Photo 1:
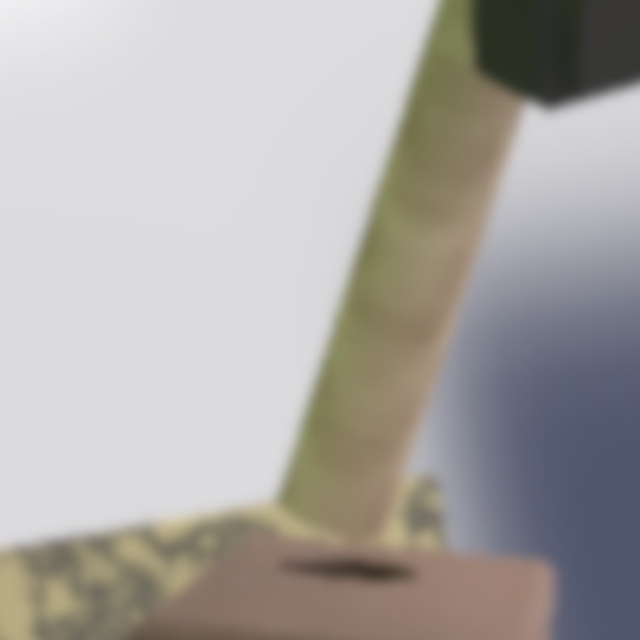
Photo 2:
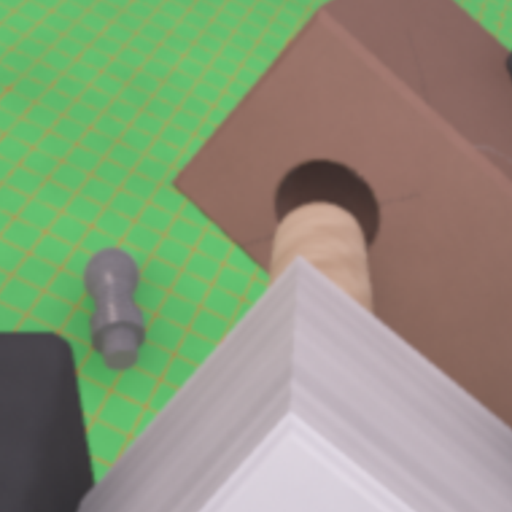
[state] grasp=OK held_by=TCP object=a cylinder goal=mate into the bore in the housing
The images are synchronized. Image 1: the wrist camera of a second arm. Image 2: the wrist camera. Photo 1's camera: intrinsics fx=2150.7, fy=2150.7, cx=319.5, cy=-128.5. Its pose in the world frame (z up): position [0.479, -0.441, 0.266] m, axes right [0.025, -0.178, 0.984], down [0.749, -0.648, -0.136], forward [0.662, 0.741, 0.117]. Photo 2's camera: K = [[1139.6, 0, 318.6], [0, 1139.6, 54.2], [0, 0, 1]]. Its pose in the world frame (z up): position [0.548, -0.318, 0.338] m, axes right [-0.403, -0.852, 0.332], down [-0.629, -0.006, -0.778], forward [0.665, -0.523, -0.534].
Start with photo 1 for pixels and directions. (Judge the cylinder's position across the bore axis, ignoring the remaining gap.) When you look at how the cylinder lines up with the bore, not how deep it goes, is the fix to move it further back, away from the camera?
Yes
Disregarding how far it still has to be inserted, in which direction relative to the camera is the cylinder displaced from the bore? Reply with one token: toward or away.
toward
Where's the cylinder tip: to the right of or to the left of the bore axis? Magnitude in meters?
0.0011 m left
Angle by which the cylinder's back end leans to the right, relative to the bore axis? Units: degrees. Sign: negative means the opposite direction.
14
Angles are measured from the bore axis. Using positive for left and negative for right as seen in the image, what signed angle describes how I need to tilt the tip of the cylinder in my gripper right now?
-14°
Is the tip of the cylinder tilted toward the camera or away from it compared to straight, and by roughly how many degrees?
Away from the camera, 12°
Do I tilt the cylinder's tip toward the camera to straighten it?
Yes.
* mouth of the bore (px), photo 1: [345, 567]
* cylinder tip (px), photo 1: [331, 514]
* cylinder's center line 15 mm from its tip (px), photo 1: [403, 292]
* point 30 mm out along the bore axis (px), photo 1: [378, 96]
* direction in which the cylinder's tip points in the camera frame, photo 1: [-0.30, 0.95, 0.06]
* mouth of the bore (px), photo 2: [325, 213]
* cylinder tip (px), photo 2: [319, 247]
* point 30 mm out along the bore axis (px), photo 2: [174, 392]
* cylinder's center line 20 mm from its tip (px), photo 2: [319, 345]
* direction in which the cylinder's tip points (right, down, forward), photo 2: [0.00, -0.14, 0.99]
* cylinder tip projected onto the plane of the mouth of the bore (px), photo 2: [331, 232]
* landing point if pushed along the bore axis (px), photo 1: [327, 569]
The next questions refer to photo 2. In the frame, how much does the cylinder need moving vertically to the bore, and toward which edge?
1.6 mm, toward the top edge
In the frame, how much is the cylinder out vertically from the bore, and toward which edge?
1.6 mm, toward the bottom edge
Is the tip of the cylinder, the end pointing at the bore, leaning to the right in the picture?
No
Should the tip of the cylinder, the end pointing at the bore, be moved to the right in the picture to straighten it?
Yes
